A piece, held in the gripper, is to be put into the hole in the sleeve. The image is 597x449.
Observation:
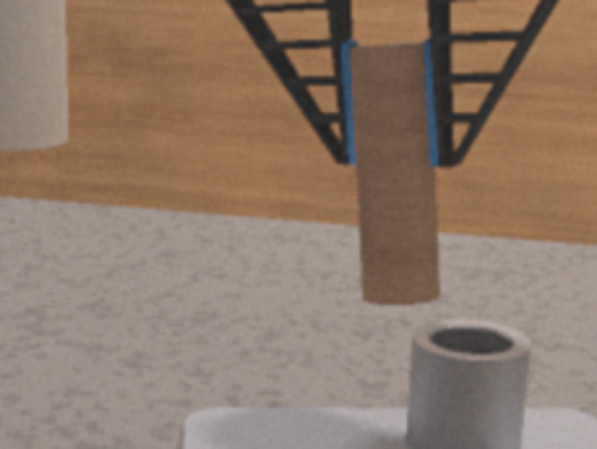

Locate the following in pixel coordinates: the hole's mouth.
(471,339)
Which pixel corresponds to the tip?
(401,296)
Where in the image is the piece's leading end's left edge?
(362,297)
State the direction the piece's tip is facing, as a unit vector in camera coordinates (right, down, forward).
[0.06, 0.98, 0.21]
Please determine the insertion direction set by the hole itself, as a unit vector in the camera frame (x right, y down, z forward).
[-0.02, 0.96, 0.29]
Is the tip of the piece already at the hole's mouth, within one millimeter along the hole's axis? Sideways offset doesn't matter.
No
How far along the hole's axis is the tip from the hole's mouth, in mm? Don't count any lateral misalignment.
12.2 mm
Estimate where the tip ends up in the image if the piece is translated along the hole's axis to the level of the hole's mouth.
(398,343)
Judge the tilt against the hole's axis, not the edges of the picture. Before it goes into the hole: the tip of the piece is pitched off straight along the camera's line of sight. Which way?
Toward the lens
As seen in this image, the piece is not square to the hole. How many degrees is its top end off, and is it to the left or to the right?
5.6 degrees, to the left
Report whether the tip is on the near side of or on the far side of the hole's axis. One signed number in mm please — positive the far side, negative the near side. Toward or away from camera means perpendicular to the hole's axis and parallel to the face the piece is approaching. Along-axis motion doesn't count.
-7.3
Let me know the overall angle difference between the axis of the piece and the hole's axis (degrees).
6.9
